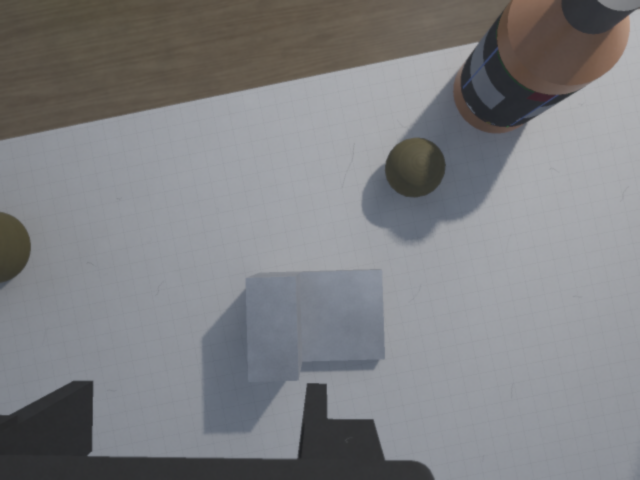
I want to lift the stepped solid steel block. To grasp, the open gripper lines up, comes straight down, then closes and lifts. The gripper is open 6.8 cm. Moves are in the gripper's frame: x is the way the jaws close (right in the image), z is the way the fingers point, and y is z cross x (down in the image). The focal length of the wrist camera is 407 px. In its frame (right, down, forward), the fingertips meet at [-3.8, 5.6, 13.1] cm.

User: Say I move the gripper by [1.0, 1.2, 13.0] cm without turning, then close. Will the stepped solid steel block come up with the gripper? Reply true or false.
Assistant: true
